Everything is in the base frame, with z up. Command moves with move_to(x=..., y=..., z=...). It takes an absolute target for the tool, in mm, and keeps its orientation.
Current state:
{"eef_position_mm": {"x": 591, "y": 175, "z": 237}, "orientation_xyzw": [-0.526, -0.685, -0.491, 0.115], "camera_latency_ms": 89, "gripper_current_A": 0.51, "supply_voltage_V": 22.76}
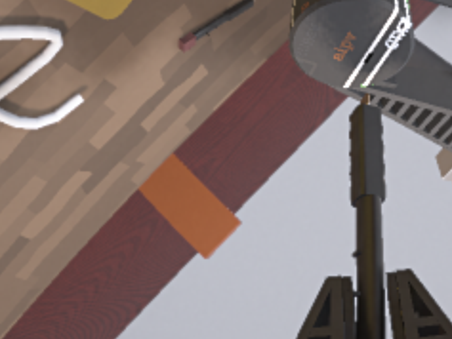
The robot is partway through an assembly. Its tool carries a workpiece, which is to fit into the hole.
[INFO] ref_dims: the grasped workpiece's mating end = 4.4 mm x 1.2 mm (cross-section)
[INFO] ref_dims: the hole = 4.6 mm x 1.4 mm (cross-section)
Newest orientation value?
[-0.526, -0.685, -0.491, 0.115]
